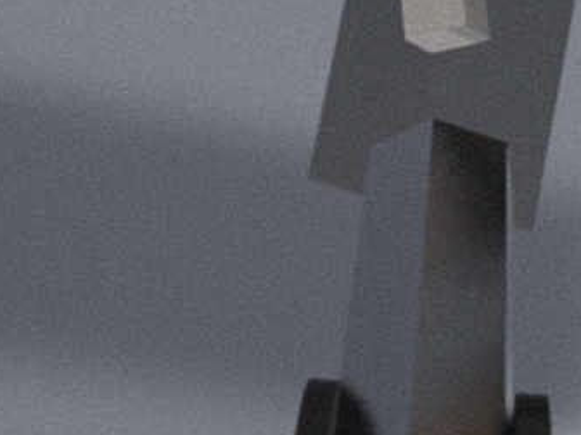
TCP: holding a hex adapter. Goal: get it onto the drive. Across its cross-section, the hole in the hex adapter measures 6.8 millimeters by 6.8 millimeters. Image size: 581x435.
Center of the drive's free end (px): [448, 39]
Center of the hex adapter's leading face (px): [442, 167]
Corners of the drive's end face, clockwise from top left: [403, 38], [466, 23], [491, 39], [431, 53]
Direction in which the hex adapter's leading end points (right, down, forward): [0.10, -0.70, 0.71]
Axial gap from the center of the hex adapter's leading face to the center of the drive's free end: 12.1 mm
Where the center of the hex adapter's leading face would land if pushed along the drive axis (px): [429, 42]

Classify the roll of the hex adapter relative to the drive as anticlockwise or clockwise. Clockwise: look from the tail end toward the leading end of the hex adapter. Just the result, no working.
Clockwise

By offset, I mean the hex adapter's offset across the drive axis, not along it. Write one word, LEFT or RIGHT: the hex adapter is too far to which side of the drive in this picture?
LEFT

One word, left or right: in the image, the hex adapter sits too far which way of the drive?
left

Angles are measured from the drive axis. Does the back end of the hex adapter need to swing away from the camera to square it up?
Yes

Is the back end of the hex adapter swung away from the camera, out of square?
No

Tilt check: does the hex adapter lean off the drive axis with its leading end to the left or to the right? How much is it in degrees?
Right, 7 degrees
